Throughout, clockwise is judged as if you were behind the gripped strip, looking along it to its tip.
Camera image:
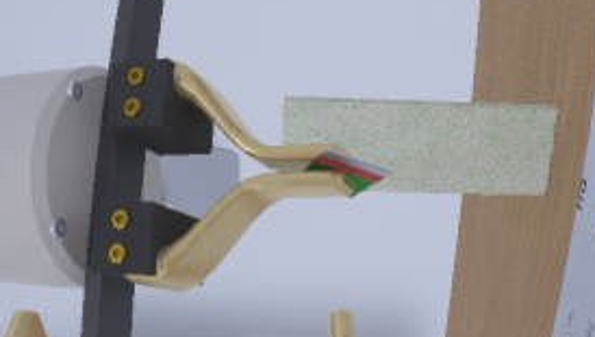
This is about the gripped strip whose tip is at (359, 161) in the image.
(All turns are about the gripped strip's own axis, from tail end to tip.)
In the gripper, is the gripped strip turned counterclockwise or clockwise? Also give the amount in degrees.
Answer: 14° counterclockwise
